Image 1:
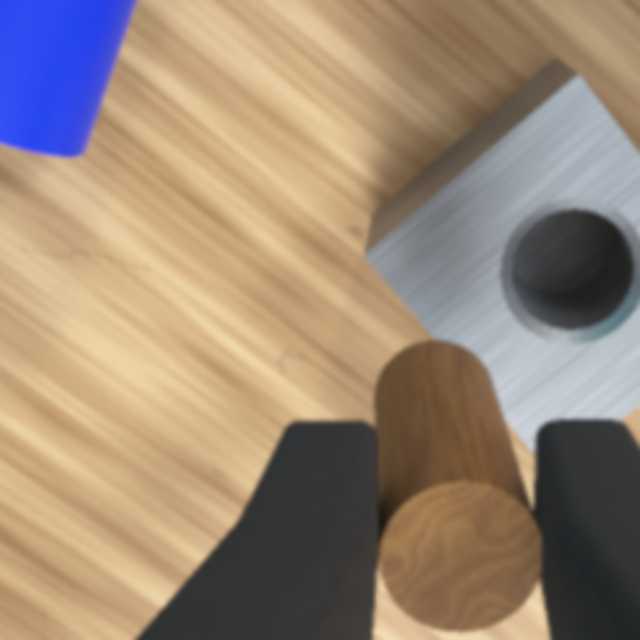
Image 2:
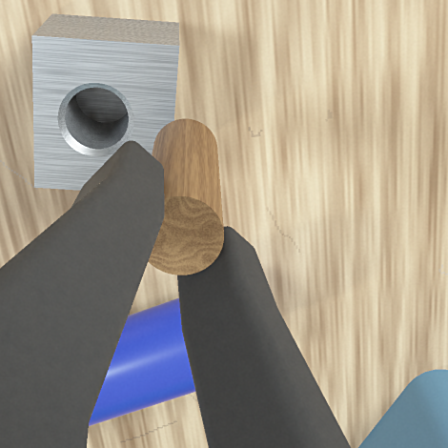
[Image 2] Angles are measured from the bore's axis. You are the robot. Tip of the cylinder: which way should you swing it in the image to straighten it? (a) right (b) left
b

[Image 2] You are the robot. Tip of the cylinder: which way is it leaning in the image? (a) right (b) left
a

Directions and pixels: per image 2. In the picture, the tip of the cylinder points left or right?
right

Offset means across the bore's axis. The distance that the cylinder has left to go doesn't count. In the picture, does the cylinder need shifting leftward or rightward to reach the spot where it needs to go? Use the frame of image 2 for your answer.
It needs shifting leftward.

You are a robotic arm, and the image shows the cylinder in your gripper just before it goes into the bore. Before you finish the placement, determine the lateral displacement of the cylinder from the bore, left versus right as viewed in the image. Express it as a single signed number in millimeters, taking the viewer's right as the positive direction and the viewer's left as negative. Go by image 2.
+22 mm
